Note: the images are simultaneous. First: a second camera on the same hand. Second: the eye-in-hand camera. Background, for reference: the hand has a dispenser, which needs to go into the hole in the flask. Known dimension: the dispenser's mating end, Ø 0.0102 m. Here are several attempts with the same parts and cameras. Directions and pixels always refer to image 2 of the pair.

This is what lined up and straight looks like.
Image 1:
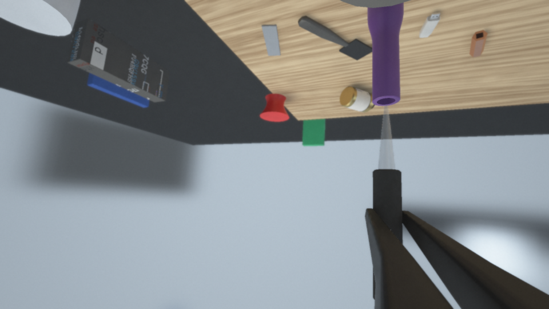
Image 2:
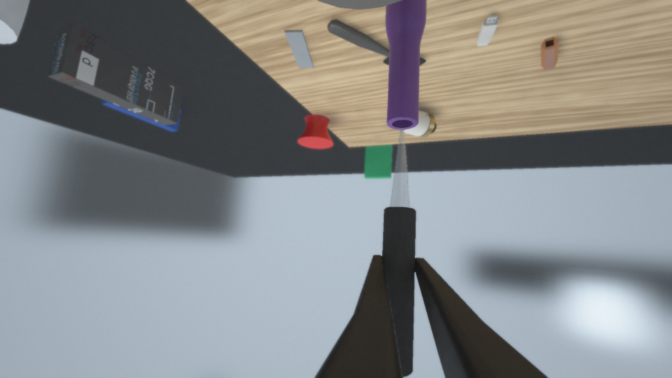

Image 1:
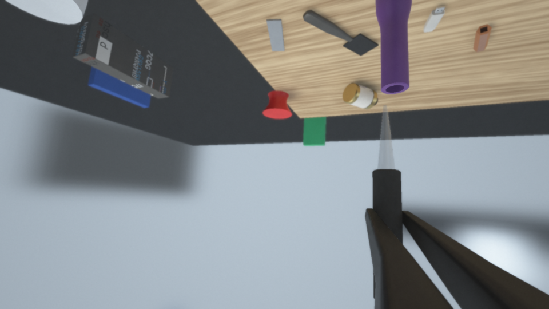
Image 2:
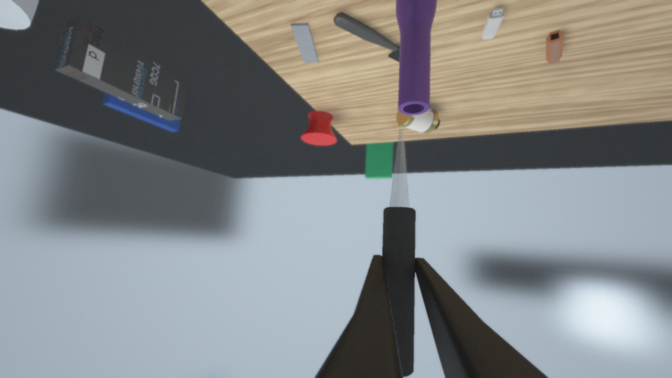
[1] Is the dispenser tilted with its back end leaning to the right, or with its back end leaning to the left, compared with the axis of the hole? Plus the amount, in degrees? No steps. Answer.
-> 0°
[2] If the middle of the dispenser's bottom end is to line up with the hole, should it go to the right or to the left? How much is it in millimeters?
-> 6.3 mm right

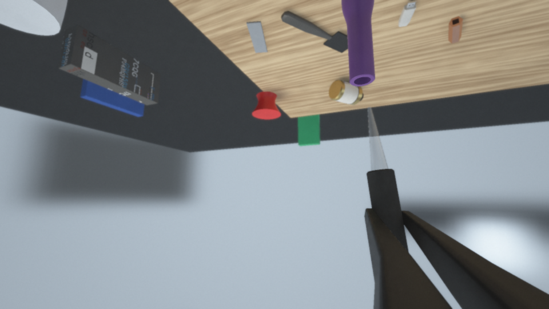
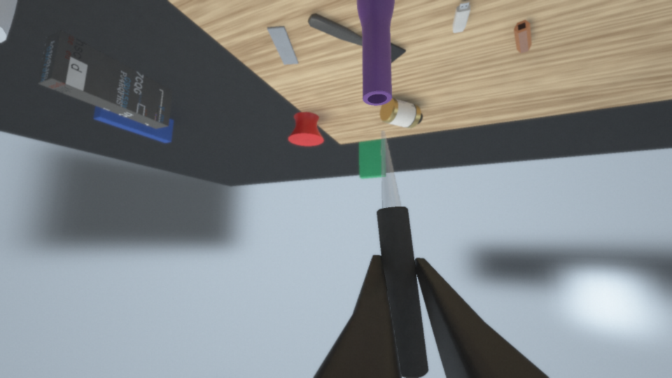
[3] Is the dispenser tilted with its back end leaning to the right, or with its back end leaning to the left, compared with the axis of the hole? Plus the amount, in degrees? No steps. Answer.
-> 5° right
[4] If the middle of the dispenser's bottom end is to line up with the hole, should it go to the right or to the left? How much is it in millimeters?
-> 2.7 mm left

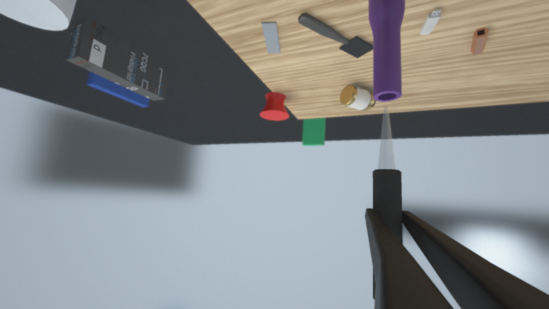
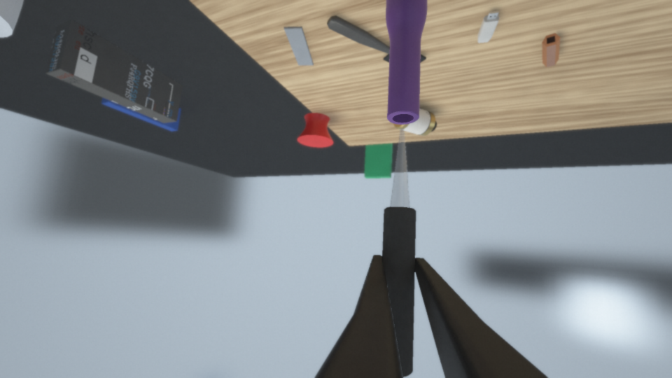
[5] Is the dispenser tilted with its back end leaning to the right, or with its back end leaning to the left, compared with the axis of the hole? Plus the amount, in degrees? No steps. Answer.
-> 0°
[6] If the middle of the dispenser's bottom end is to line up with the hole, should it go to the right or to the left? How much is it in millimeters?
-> 0.2 mm right

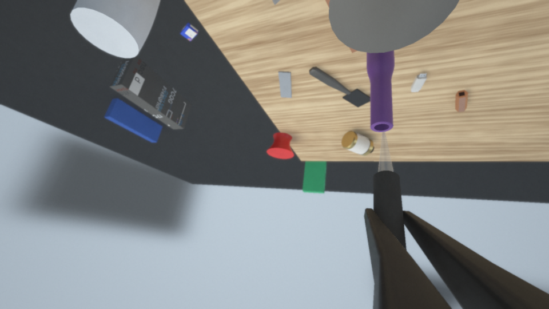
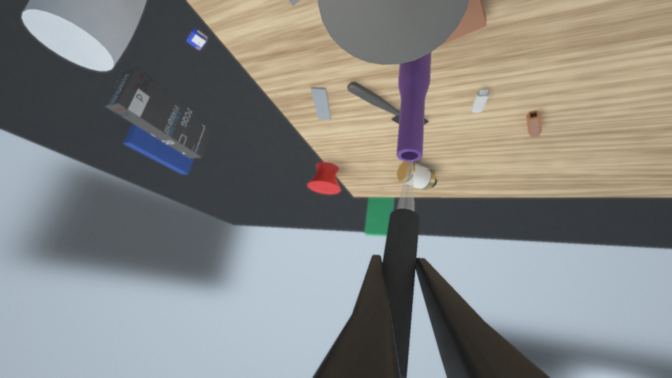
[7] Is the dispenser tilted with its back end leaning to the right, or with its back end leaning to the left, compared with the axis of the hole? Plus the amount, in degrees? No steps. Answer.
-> 2° left
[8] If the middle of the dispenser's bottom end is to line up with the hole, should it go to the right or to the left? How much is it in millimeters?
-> 1.4 mm left

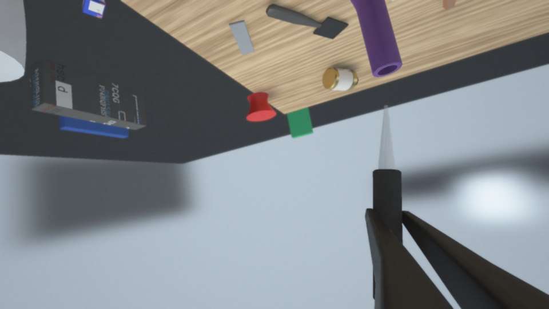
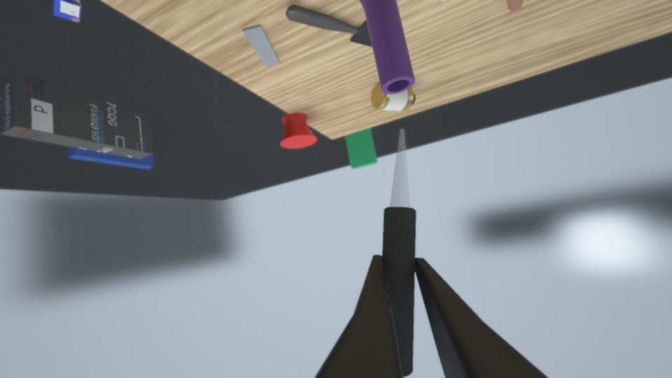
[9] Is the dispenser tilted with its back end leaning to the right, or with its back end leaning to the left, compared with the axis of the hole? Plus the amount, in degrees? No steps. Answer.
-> 13° left
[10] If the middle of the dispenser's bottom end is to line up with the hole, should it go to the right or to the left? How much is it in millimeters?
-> 2.7 mm right
